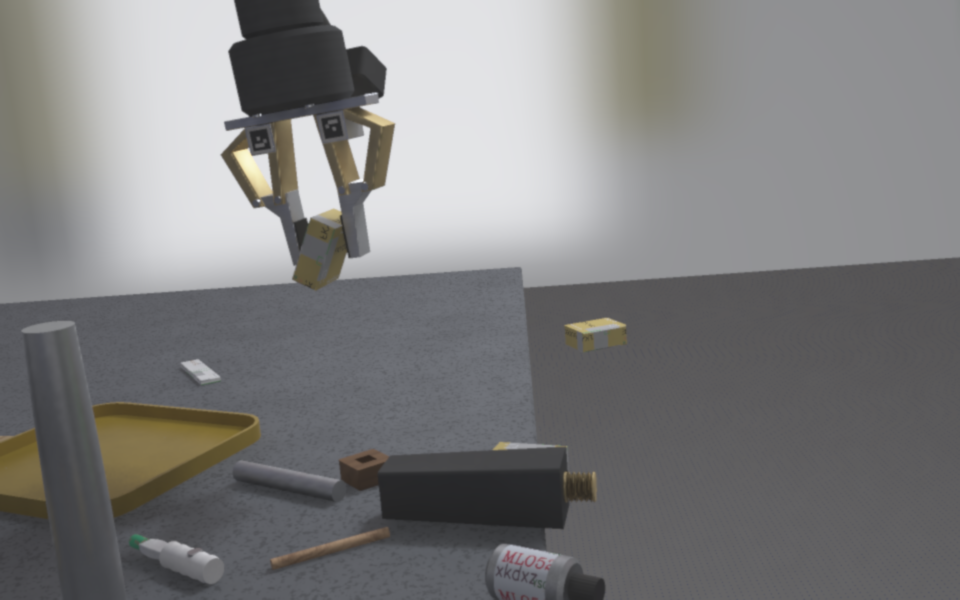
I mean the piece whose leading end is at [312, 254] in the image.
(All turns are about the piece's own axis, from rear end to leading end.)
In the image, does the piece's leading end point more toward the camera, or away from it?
Toward
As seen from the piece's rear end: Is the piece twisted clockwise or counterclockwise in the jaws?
Counterclockwise
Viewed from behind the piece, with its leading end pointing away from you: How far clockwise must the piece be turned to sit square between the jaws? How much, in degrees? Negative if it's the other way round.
+30.9
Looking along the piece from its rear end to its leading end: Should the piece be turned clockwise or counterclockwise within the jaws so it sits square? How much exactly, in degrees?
30.9 degrees clockwise
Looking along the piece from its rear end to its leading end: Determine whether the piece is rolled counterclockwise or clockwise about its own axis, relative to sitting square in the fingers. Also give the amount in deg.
30.9 degrees counterclockwise
